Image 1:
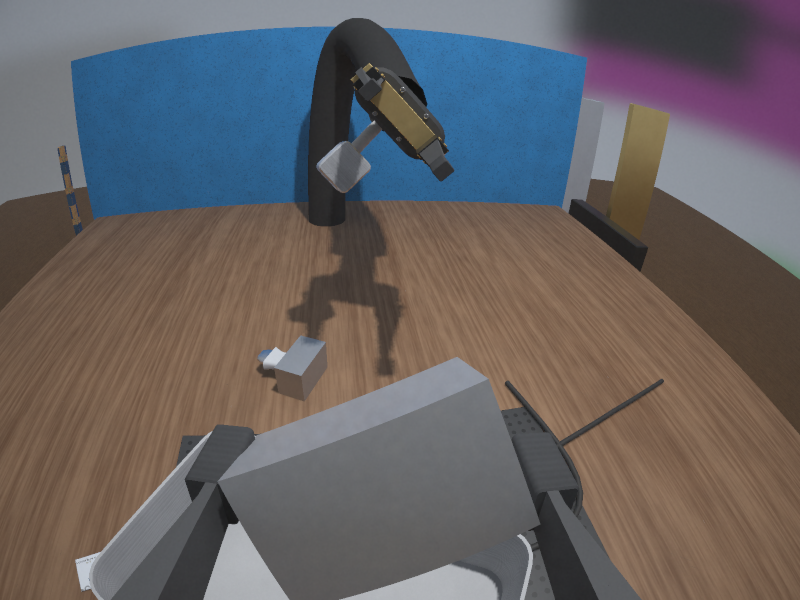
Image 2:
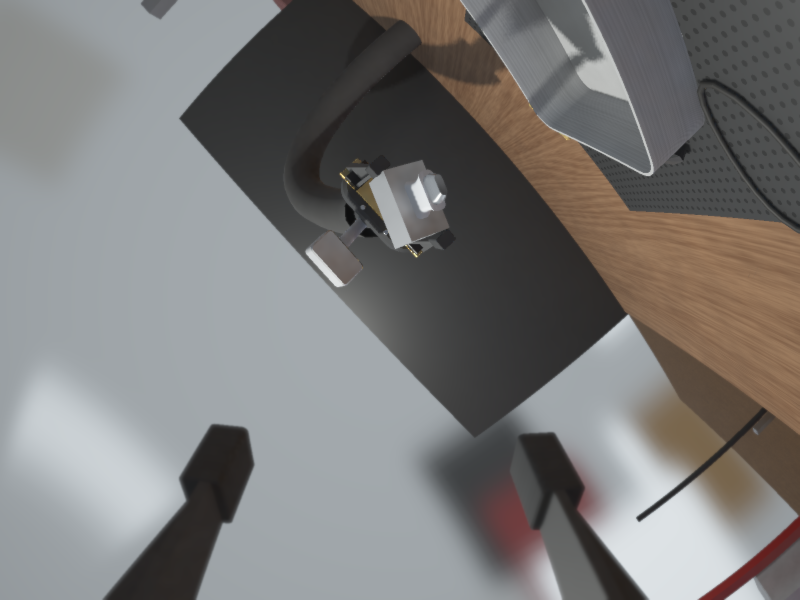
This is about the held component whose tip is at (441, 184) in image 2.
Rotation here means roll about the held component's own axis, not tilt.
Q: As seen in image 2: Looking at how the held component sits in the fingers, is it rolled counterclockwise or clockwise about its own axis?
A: Clockwise
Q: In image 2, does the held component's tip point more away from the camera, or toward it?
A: Toward
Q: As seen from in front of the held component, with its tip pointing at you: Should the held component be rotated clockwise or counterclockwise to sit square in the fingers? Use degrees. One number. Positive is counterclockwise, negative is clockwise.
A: 24
